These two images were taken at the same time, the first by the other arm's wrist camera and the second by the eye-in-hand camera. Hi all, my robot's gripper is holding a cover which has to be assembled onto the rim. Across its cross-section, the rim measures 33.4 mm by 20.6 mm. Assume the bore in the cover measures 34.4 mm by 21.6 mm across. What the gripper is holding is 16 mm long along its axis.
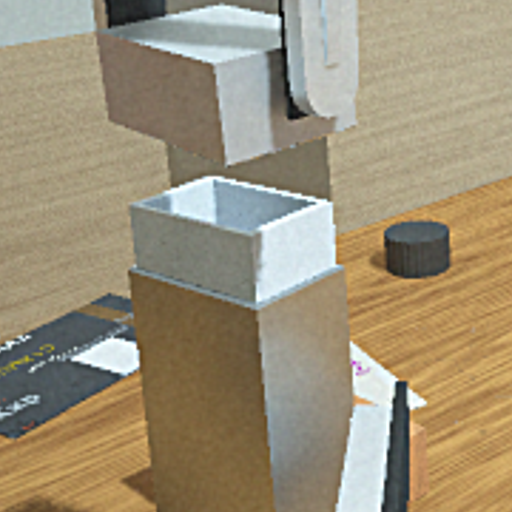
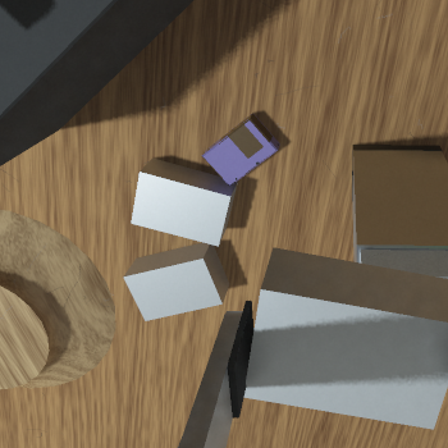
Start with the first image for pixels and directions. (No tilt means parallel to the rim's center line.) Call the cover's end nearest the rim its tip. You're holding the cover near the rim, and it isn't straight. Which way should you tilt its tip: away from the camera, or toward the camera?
toward
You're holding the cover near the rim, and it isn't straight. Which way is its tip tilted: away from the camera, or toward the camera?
away
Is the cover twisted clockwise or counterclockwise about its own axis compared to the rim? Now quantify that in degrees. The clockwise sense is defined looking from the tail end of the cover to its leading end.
Clockwise, 10°
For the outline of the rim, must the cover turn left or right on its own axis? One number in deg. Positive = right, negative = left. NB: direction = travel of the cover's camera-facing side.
10
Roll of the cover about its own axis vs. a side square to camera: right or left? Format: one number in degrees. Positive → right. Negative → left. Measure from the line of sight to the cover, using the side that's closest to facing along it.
30
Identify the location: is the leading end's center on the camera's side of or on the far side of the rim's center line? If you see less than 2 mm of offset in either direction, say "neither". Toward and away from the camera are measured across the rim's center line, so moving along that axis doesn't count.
Camera's side
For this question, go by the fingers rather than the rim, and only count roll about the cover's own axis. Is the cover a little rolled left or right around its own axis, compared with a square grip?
Left
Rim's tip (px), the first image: [229, 203]
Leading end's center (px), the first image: [229, 124]
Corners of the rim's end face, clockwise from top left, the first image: [128, 204], [211, 175], [331, 202], [250, 236]
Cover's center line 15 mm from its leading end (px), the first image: [218, 35]
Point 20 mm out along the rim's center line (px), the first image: [219, 100]
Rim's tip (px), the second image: [425, 309]
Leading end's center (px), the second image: [351, 312]
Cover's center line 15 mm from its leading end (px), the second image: [351, 360]
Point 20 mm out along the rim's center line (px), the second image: [437, 365]
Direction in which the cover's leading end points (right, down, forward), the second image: [0.03, -0.35, 0.94]
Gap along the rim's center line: 21.6 mm
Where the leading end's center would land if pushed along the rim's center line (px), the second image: [351, 258]
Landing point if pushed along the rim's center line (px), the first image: [241, 247]
